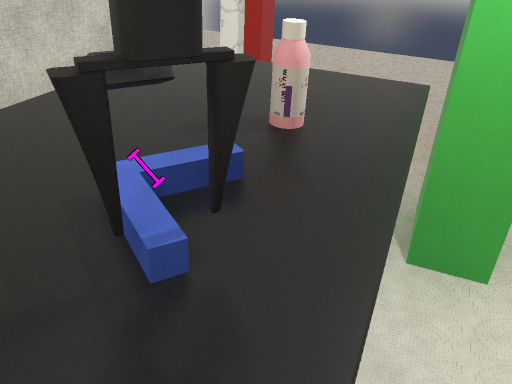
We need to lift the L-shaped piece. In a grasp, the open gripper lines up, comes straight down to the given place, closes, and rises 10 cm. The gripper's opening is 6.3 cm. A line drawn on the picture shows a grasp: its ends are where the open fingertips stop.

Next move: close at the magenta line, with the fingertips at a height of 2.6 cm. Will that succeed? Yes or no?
Yes
